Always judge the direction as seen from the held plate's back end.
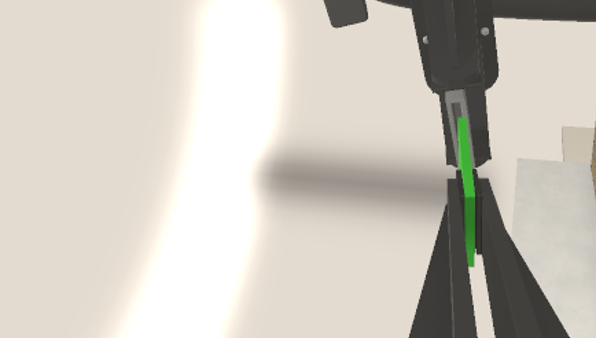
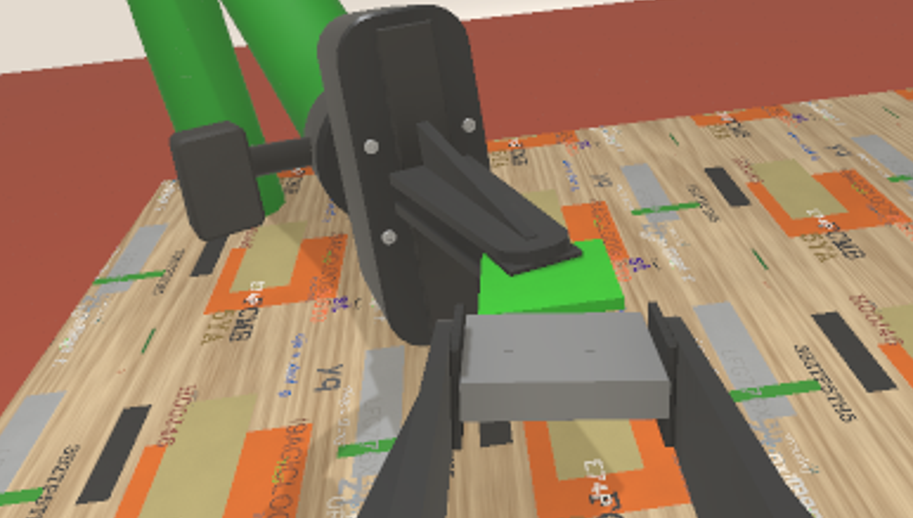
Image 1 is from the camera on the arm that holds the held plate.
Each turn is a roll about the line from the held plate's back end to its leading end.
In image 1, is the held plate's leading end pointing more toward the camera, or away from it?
away
